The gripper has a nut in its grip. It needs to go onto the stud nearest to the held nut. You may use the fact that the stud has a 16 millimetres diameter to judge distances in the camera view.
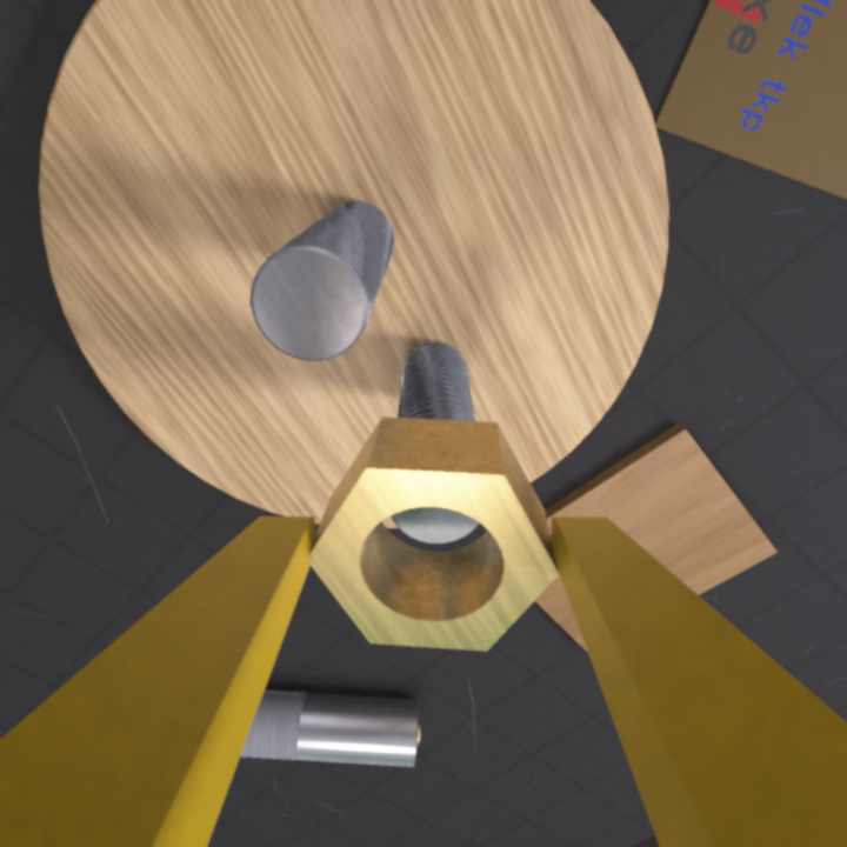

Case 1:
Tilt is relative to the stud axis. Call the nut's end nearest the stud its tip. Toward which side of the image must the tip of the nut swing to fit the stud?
Left

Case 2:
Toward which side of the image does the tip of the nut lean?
Right

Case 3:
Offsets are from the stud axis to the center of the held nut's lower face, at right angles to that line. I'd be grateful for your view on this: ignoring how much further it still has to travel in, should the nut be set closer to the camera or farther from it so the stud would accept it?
farther
